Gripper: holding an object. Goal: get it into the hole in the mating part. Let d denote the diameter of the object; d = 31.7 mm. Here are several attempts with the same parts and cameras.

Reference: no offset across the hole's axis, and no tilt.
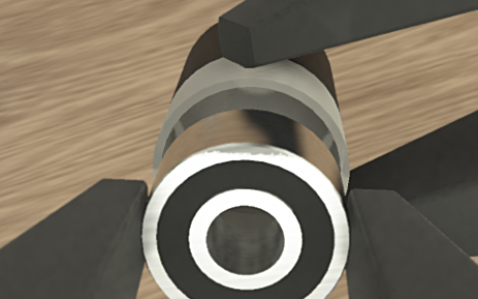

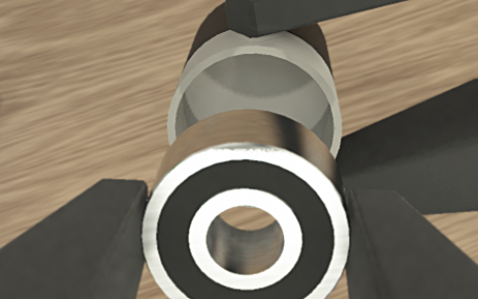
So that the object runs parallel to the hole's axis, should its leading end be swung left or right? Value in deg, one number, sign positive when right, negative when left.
0
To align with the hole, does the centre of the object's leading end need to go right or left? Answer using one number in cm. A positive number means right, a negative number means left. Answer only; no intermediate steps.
0.00
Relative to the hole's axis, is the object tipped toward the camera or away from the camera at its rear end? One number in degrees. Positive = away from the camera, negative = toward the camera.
0
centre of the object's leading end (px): [248, 198]
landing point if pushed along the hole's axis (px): [254, 130]

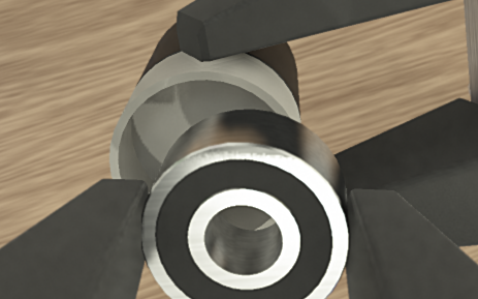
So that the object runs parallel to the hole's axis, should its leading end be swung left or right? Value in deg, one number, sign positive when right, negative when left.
-3
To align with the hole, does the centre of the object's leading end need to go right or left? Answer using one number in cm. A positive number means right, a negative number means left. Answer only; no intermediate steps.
-0.85
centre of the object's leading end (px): [251, 198]
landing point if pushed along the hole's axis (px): [253, 166]

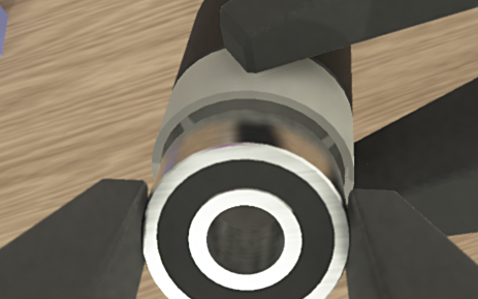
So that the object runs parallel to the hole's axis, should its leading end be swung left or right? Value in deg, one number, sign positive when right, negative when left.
2
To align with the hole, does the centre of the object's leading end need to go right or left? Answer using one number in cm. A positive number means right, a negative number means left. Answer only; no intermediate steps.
0.00
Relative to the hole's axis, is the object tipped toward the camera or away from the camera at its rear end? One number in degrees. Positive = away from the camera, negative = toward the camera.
-14
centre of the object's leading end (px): [248, 197]
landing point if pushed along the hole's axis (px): [252, 174]

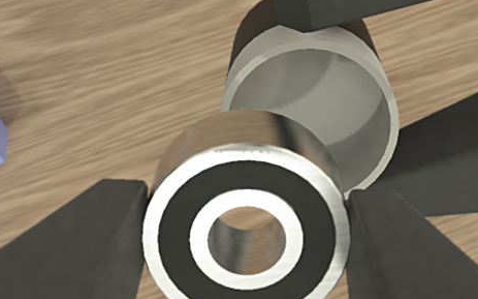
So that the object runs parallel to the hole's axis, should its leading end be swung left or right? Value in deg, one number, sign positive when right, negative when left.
2
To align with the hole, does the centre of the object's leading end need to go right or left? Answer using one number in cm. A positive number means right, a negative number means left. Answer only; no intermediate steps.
1.12
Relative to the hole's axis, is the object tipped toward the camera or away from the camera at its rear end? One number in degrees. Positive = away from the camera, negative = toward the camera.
0
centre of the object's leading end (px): [246, 197]
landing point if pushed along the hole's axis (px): [251, 137]

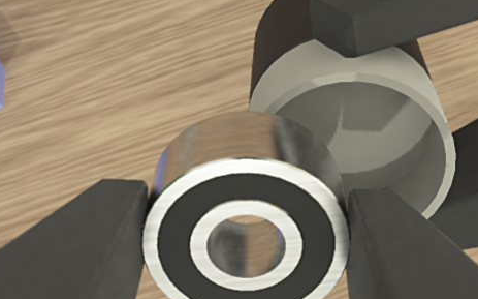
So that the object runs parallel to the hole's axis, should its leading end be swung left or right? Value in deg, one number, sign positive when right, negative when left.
2
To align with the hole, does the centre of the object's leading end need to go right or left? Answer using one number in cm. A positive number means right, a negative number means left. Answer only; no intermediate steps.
1.71
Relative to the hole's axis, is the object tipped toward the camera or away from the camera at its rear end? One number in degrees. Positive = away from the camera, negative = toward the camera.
0
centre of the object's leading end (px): [246, 193]
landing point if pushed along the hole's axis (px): [247, 183]

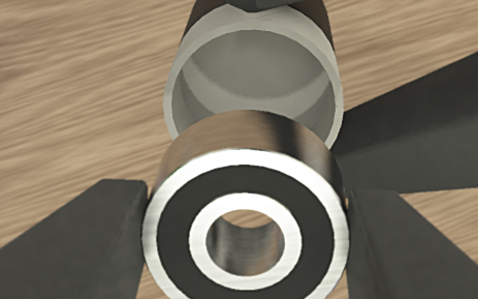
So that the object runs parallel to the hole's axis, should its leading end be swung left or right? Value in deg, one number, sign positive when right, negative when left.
0
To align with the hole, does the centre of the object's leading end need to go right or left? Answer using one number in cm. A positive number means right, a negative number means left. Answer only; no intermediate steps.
-0.04
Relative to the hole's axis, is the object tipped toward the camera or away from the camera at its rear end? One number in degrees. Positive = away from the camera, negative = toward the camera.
0
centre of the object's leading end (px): [248, 196]
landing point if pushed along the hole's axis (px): [253, 128]

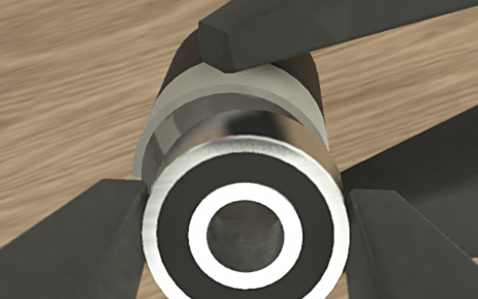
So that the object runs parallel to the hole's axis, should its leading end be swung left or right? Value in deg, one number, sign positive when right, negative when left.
-1
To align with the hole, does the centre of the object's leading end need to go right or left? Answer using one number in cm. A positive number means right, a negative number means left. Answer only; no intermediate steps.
-0.33
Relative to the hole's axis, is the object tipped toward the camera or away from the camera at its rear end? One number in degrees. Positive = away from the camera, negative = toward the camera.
-5
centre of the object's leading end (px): [248, 200]
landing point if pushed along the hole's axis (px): [250, 178]
